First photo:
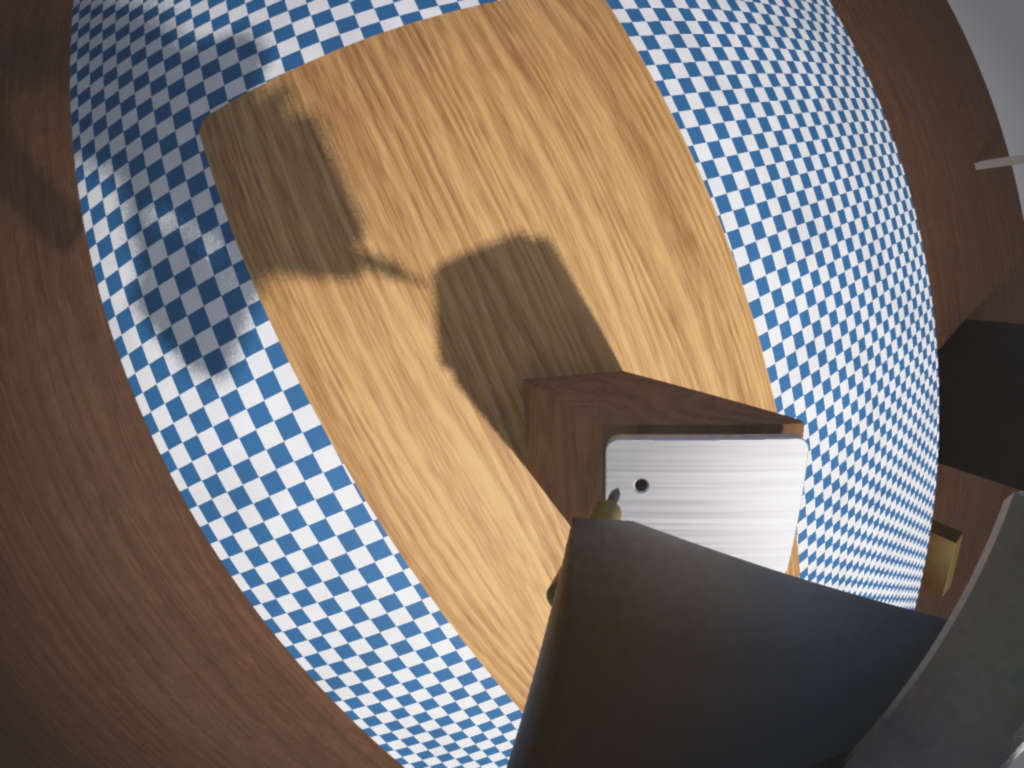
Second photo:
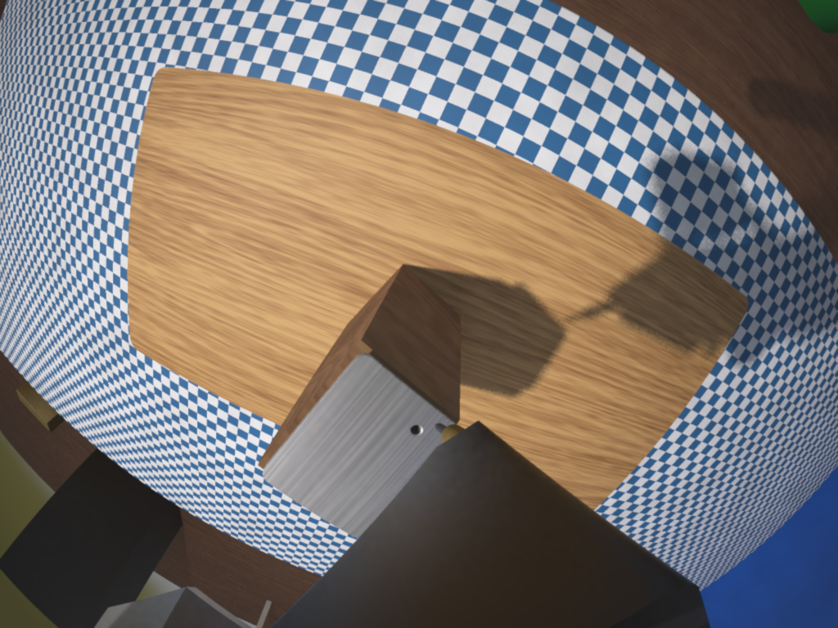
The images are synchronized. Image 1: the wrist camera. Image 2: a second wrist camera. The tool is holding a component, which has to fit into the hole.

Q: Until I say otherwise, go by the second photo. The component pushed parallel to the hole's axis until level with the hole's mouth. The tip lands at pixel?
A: (430, 419)
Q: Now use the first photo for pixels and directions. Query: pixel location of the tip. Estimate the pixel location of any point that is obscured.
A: (618, 488)
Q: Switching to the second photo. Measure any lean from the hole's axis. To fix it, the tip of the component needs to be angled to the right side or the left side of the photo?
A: It needs to be angled to the right side.
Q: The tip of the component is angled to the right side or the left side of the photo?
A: It is angled to the left side.
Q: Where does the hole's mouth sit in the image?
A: (416, 430)
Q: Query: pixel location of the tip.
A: (435, 424)
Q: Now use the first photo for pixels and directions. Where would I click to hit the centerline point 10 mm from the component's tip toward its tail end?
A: (611, 503)
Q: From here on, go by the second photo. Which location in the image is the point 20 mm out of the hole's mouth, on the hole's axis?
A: (430, 451)
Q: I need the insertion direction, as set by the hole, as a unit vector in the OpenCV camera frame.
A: [-0.23, -0.03, 0.97]
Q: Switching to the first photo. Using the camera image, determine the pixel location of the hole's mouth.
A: (641, 485)
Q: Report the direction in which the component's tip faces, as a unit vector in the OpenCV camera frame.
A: [0.39, -0.18, 0.91]
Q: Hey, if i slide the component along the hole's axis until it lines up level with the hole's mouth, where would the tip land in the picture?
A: (619, 480)
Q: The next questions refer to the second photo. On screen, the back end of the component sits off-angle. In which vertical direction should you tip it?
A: Down
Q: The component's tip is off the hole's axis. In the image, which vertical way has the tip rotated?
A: Down
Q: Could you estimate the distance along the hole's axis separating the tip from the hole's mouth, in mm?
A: 5.8
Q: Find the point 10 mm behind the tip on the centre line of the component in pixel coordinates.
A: (445, 431)
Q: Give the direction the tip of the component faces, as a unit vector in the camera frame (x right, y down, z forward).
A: [-0.29, 0.06, 0.96]
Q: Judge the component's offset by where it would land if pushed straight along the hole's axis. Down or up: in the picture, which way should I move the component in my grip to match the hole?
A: down
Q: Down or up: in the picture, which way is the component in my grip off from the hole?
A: up
